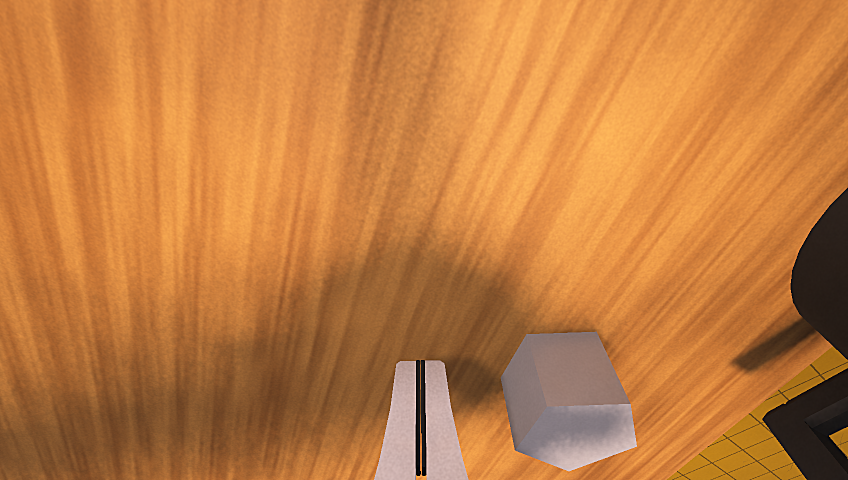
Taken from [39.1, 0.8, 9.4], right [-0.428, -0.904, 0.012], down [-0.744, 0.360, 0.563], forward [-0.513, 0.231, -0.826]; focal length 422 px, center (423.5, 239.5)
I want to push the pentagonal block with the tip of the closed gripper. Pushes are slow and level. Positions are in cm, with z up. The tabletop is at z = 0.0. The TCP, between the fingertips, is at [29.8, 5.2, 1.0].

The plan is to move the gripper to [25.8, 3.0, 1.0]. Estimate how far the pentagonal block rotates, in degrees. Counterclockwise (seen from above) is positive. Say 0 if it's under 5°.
48

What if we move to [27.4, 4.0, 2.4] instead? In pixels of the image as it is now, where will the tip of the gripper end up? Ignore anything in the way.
[494, 440]

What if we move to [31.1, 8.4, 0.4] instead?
[314, 353]

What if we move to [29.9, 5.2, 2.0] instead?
[419, 392]

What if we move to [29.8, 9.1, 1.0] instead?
[311, 400]
